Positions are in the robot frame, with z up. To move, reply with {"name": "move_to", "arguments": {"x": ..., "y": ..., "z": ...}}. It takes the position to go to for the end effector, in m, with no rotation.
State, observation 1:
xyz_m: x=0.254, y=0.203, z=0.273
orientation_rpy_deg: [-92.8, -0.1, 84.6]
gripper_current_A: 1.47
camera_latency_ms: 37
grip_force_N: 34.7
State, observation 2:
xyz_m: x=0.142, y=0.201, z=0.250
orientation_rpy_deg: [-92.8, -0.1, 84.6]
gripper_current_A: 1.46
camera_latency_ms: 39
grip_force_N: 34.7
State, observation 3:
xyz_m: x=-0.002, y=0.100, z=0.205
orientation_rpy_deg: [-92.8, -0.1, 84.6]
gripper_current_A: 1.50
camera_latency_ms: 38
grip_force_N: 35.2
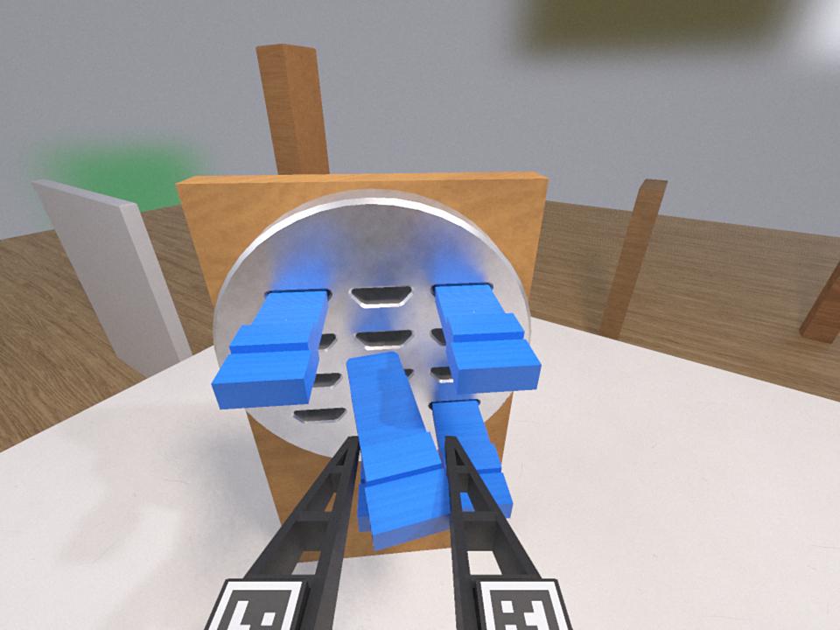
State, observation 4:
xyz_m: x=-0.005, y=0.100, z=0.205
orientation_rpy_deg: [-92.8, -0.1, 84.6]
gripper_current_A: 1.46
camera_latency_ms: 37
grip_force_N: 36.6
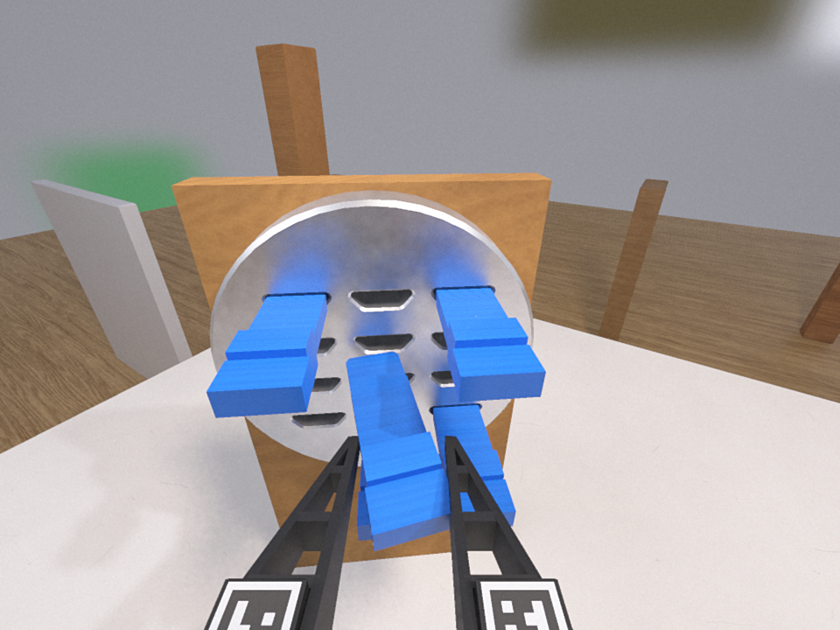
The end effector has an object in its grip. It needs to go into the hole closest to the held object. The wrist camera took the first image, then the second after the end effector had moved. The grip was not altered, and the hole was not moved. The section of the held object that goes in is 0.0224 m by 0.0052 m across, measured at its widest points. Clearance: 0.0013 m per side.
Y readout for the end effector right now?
0.100
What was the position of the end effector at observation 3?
x=-0.002, y=0.100, z=0.205
